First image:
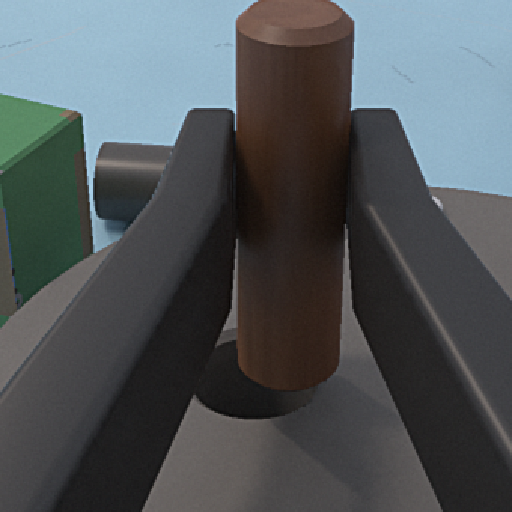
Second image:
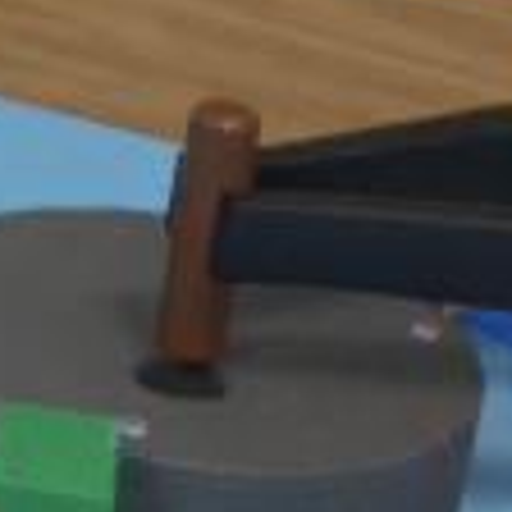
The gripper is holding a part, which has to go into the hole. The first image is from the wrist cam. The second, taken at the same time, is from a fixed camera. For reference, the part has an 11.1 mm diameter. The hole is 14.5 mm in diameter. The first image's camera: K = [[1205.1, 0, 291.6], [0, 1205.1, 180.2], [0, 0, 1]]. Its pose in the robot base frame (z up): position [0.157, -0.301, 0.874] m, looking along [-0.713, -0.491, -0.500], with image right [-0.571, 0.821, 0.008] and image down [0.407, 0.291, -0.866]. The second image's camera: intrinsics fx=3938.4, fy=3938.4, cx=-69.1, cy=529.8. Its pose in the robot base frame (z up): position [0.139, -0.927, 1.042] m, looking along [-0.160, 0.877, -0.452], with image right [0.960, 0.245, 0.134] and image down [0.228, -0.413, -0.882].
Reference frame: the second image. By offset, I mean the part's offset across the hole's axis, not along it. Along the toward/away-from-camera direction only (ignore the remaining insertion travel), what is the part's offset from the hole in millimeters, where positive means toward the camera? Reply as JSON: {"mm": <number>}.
{"mm": -4.4}
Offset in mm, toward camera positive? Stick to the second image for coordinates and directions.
-4.4 mm
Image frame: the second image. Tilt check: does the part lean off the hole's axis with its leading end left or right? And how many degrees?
1° right
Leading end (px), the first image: (288, 365)
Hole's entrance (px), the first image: (254, 370)
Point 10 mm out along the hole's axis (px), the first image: (254, 297)
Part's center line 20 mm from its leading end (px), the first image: (291, 208)
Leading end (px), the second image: (187, 352)
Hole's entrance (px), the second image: (181, 377)
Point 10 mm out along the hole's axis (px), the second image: (191, 320)
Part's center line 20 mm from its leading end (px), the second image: (206, 236)
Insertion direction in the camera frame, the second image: [-0.13, 0.88, 0.45]
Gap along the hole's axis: 2.5 mm
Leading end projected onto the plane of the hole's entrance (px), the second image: (185, 366)
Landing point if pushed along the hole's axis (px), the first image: (288, 383)
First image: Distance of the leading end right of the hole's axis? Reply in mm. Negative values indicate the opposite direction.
+3.7
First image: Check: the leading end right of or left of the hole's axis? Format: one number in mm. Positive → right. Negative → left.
+3.7
